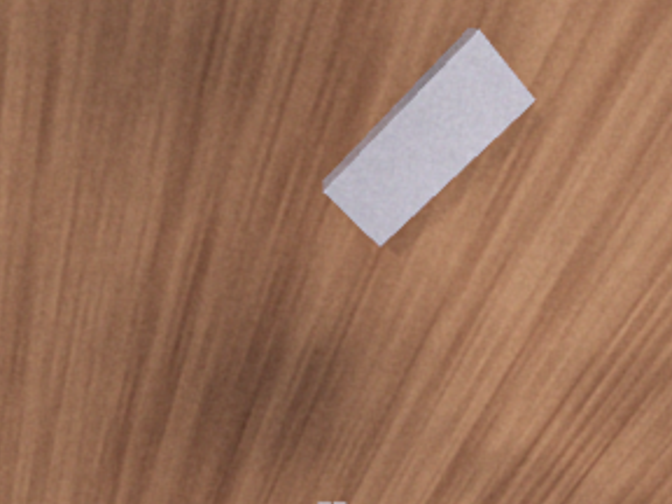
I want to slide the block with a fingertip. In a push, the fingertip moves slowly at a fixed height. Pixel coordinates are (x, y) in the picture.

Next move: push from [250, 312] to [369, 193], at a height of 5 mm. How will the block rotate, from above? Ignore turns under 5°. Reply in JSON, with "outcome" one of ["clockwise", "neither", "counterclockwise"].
{"outcome": "neither"}
